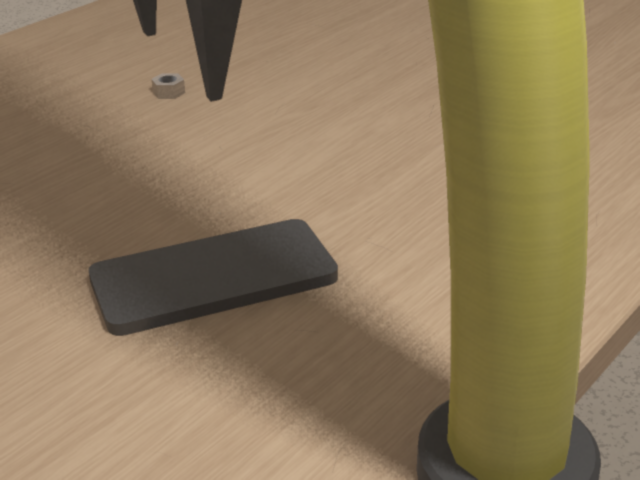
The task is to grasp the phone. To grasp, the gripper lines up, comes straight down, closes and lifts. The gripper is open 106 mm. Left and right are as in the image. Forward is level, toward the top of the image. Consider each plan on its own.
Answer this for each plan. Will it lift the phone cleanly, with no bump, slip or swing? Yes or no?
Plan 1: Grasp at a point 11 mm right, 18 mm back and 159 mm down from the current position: No
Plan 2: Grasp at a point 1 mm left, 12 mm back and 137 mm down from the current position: Yes
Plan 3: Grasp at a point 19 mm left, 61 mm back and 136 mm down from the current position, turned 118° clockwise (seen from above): No
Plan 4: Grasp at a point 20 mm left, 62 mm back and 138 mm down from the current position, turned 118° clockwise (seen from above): No
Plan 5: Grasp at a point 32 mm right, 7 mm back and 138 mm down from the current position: Yes
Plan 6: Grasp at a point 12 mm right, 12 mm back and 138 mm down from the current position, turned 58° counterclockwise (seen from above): No
